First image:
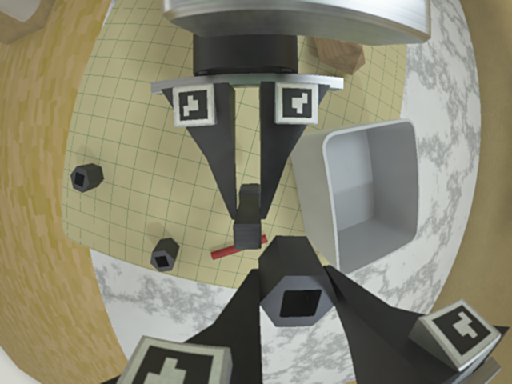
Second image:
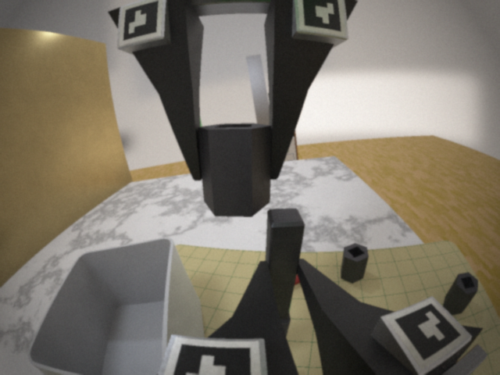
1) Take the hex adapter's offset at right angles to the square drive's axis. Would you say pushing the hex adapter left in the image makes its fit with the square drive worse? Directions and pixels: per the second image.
Yes
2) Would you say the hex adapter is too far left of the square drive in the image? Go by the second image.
Yes
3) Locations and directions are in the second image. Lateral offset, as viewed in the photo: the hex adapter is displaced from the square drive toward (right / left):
Left
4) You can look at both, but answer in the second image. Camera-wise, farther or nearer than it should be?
Farther
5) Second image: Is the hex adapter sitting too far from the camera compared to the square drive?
Yes
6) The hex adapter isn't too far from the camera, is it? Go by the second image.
Yes, it is.
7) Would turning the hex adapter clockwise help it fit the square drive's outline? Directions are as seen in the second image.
No.
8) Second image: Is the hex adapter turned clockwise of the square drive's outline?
Yes.
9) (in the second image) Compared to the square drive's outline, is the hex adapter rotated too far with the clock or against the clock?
with
